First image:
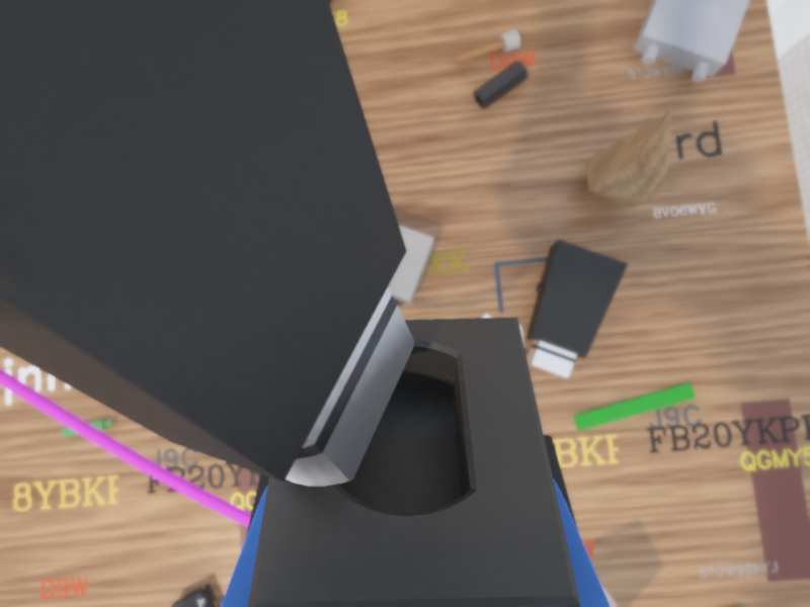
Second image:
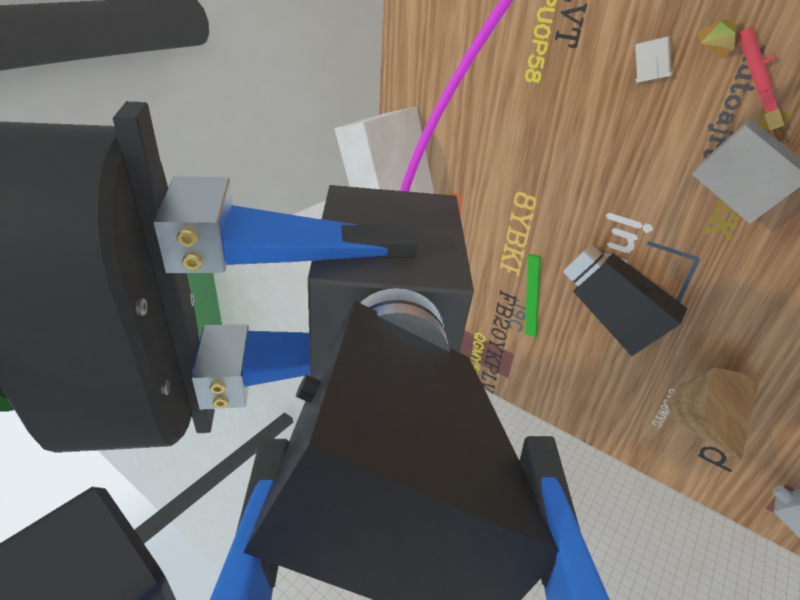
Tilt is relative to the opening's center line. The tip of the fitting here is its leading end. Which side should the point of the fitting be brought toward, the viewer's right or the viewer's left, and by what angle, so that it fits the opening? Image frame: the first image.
The viewer's left, 17°
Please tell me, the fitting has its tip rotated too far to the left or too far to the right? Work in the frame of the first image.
Too far to the right.
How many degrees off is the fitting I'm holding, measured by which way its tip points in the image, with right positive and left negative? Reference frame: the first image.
17°
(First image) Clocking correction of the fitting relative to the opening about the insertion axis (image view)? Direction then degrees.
CCW 24 deg
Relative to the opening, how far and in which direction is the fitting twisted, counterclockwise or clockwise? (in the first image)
It's twisted 24° clockwise.
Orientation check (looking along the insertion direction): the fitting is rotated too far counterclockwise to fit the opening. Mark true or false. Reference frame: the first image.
False
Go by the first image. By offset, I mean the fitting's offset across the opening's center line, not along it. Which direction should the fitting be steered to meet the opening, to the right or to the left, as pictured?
It should be steered to the right.
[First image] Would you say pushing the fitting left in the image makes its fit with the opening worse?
Yes
